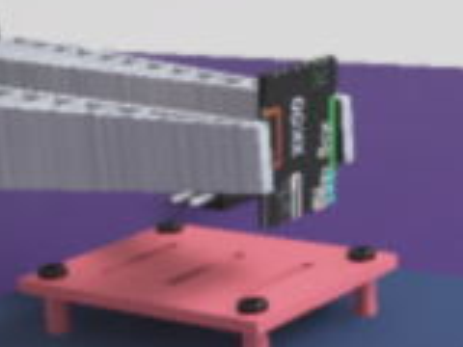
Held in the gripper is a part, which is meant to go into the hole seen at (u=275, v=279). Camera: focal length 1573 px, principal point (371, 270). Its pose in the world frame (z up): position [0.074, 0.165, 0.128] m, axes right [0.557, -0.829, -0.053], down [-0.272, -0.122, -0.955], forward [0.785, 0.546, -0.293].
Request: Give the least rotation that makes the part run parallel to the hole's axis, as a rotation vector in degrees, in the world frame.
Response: [-5, 0, 0]
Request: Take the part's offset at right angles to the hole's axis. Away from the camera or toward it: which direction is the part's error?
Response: Toward the camera.
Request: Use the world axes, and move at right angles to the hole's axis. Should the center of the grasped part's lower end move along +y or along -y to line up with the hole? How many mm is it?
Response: 7.6 mm +y
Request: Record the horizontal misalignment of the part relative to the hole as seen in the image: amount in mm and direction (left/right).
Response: 5.7 mm right
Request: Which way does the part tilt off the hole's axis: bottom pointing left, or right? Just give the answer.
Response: Left
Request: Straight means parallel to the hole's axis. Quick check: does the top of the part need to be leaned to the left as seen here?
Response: Yes.
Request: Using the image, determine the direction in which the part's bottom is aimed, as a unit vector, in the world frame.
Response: [0.00, 0.09, -1.00]
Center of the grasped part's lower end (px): (297, 215)
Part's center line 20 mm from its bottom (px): (298, 122)
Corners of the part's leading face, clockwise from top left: (258, 228), (326, 200), (334, 202), (266, 230)
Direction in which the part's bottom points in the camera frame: [-0.02, 0.94, 0.34]
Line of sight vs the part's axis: 72°
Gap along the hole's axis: 15.2 mm
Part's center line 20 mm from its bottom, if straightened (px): (291, 121)
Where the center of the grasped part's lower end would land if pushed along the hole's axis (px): (302, 284)
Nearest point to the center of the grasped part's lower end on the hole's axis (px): (270, 210)
